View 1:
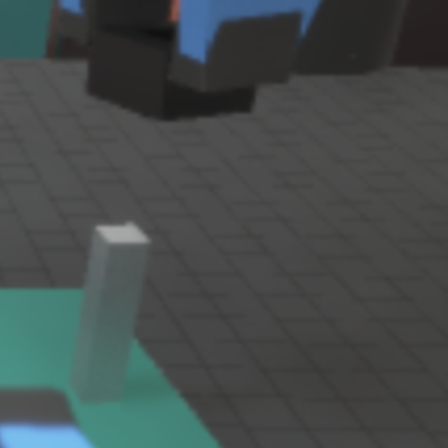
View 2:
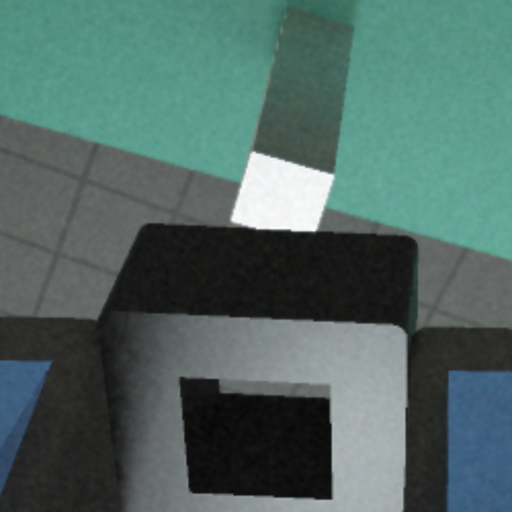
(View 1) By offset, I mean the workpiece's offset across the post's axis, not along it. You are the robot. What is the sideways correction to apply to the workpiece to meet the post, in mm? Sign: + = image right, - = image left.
-3.4 mm
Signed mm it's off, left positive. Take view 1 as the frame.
-3.4 mm
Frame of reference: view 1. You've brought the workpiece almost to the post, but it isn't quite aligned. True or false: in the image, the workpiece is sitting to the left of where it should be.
False
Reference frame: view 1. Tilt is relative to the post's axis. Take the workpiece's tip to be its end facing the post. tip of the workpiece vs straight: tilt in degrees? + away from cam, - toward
-3°
